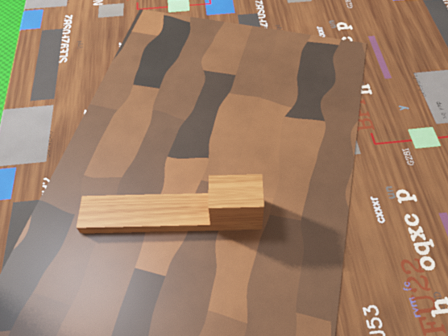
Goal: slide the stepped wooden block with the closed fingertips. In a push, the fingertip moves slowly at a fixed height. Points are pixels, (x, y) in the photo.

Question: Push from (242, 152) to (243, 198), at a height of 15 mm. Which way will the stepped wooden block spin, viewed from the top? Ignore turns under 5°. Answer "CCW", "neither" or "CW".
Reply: CW
